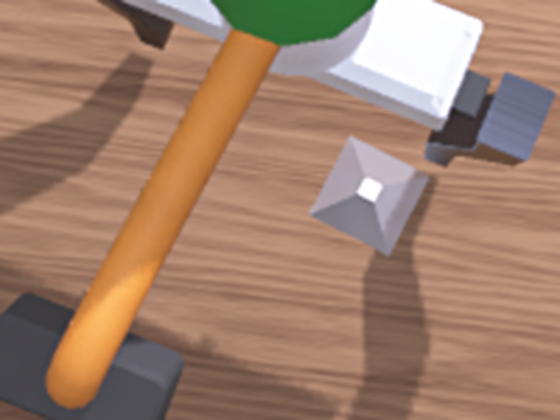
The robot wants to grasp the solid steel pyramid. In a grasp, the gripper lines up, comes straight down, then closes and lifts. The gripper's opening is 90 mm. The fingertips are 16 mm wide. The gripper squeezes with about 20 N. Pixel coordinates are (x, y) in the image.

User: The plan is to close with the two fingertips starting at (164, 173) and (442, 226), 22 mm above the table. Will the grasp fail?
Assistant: Yes.
